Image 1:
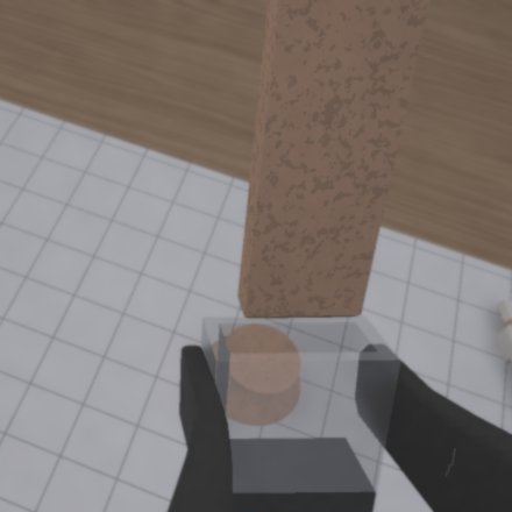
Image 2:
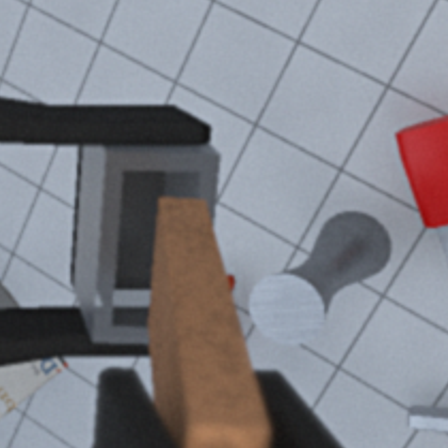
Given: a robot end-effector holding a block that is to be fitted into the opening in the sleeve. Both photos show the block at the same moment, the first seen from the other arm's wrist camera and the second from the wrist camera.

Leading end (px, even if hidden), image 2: [175, 261]
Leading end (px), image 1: [296, 311]
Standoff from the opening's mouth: 0.3 cm
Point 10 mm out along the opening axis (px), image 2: [169, 274]
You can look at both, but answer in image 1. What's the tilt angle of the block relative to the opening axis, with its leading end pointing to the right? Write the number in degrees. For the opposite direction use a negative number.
-2
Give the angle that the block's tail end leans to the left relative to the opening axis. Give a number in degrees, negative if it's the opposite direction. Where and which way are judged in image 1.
-2
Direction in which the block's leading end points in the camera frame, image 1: [0.01, 0.85, 0.52]
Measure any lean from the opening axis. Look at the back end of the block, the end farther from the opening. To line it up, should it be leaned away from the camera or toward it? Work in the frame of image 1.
Away
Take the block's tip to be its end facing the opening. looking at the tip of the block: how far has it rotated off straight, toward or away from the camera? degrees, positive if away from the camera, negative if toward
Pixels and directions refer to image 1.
+8°
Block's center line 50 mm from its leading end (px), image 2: [200, 423]
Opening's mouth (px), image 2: [155, 250]
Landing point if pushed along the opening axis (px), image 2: [171, 254]
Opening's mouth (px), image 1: [295, 337]
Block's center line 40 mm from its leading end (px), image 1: [343, 18]
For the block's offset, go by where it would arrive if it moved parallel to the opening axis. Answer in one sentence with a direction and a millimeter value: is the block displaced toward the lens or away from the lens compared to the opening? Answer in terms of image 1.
It is displaced 2 mm away from the lens.
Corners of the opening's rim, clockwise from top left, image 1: [219, 323], [355, 322], [378, 351], [230, 353]
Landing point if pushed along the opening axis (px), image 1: [294, 330]
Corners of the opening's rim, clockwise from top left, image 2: [123, 170], [200, 172], [185, 328], [111, 326]
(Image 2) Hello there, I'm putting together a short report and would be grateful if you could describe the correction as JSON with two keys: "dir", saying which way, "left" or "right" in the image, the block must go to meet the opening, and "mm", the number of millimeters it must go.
{"dir": "left", "mm": 2}
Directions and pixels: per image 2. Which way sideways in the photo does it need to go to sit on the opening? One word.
left
